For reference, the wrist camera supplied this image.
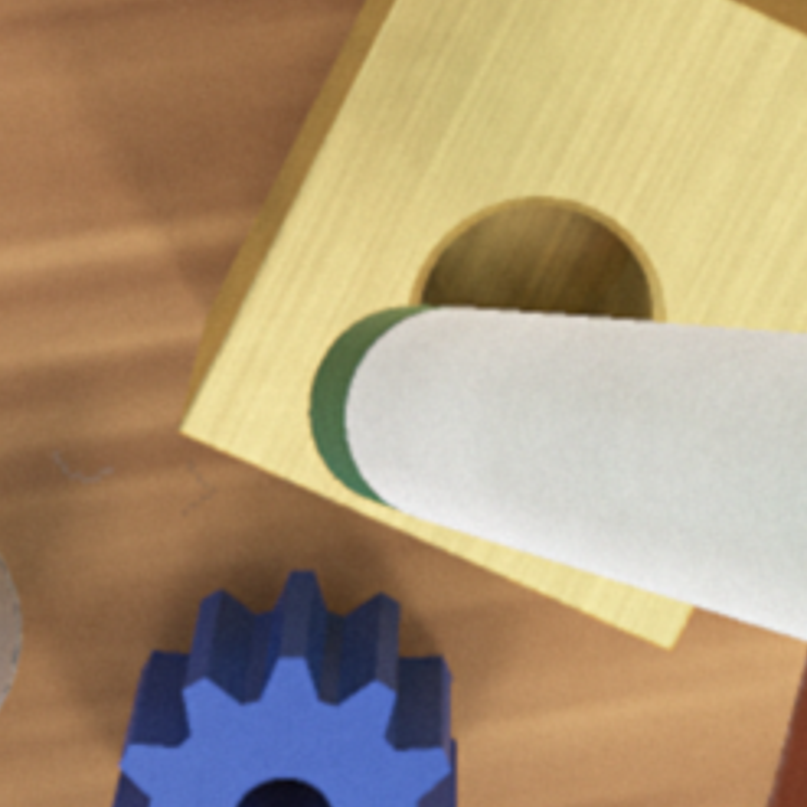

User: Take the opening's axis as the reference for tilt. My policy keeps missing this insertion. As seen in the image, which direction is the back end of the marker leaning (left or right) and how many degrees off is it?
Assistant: Right, 14 degrees
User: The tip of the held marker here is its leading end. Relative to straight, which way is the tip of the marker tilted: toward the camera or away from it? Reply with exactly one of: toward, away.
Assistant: away
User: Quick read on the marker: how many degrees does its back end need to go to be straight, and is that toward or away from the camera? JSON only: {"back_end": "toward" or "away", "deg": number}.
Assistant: {"back_end": "away", "deg": 14}
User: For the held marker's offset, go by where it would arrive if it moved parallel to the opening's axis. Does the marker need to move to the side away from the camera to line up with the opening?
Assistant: Yes
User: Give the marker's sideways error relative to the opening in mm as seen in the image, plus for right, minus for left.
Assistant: -10 mm
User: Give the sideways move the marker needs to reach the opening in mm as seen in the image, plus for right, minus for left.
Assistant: +10 mm
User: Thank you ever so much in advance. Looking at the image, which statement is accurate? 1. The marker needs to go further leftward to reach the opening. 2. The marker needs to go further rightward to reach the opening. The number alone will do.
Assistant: 2
